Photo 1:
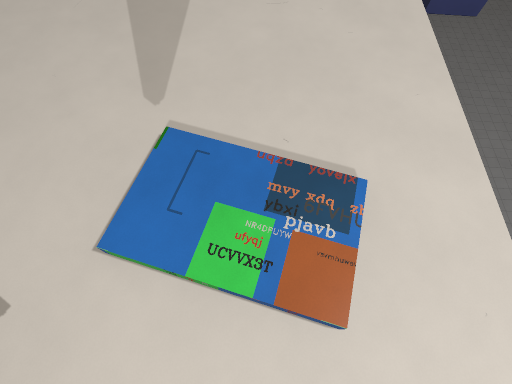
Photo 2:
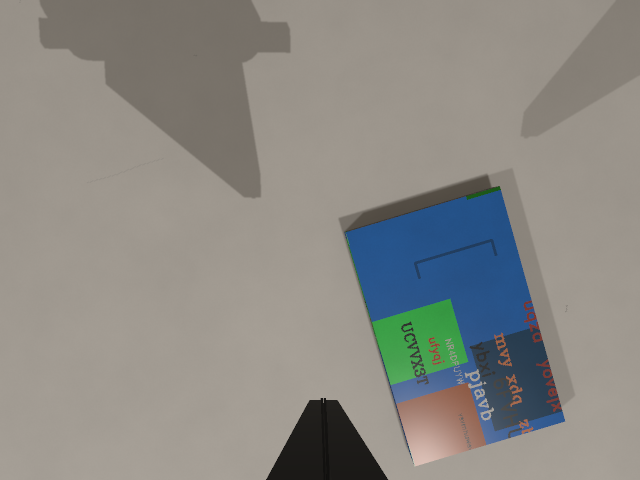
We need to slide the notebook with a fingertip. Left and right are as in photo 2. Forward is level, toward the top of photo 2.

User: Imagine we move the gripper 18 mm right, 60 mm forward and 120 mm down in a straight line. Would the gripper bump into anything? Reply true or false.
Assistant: true
